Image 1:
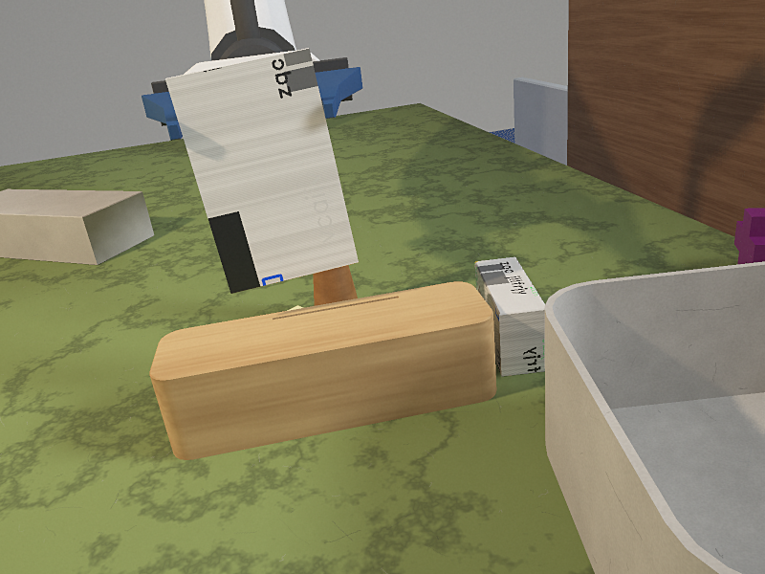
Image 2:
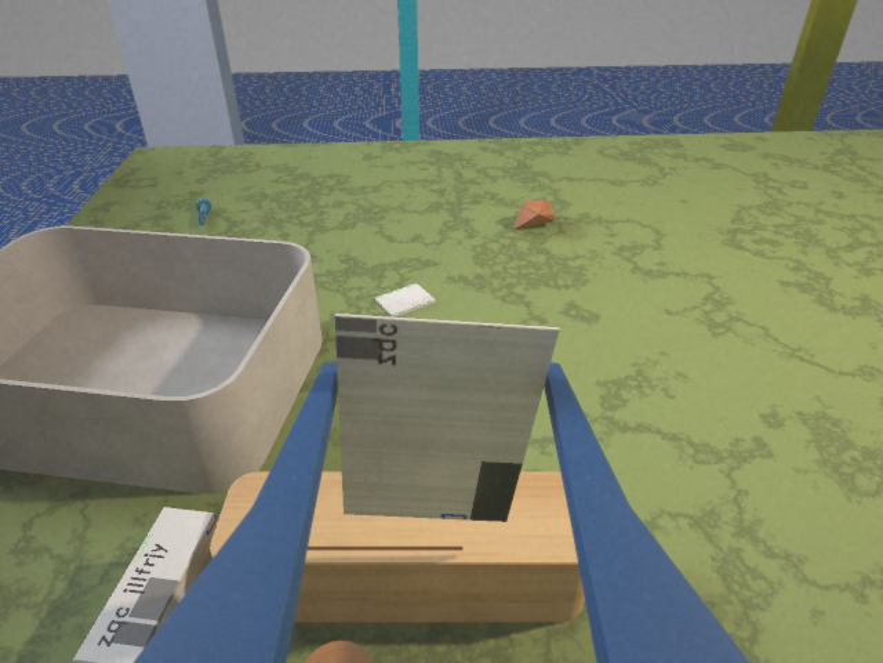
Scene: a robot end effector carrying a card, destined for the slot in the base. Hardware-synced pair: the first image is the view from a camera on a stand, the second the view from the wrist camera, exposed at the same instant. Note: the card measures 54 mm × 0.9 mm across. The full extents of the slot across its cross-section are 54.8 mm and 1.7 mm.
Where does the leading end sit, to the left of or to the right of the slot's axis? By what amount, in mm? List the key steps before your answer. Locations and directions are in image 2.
Leading end at (425, 517), slot at (383, 548)
Gap along the axis ≈ 16.9 mm
Pushed straight in, it lands at (426, 547)
Its miss has a component of 42.7 px right
Scale that way ≈ 2.89 px/mm
Offset = 42.7 / 2.89 = 14.8 mm
Answer: 14.8 mm right

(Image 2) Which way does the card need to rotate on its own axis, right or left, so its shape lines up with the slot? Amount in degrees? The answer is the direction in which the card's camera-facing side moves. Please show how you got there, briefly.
Across its leading end, its midline runs from (347, 513) to (502, 520)
Matched to the slot, that would run from (347, 513) to (502, 520)
So it's rolled about 0°
Answer: 0°

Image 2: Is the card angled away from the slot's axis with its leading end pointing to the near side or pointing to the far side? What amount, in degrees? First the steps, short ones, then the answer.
Leading end at (425, 517)
50 mm back along its center line: (436, 419)
If it were straight, that would be at (423, 406)
The difference has a component of 12.7 px to the near side
At about 2.49 px/mm, that's 12.7 / 2.49 = 5.1 mm
Its back end leans asin(5.1 / 50) = 6° that way, so its leading end points to the far side
Answer: 6° to the far side

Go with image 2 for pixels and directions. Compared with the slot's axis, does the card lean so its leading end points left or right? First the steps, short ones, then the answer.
Leading end at (425, 517)
50 mm back along its center line: (436, 419)
If it were straight, that would be at (423, 406)
The difference has a component of 12.5 px right
At about 3.56 px/mm, that's 12.5 / 3.56 = 3.5 mm
Its back end leans asin(3.5 / 50) = 4° that way, so its leading end points left
Answer: left

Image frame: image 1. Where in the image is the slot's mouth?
(336, 307)

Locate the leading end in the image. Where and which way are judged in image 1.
(295, 277)

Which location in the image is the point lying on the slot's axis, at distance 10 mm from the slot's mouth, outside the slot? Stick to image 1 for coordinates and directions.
(332, 286)

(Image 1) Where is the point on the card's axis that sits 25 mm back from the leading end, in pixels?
(279, 220)

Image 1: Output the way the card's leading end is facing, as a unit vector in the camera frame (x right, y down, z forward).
[0.20, 0.92, 0.33]

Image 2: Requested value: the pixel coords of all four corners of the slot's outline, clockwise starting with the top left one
(307, 546), (460, 546), (460, 550), (306, 550)

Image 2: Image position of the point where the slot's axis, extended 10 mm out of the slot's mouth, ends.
(382, 530)

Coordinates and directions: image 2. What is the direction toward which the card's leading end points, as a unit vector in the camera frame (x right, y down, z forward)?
[-0.08, 0.74, 0.67]

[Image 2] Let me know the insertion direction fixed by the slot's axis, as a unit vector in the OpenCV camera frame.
[0.00, 0.80, 0.59]

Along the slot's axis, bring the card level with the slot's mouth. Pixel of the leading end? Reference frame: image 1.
(301, 313)
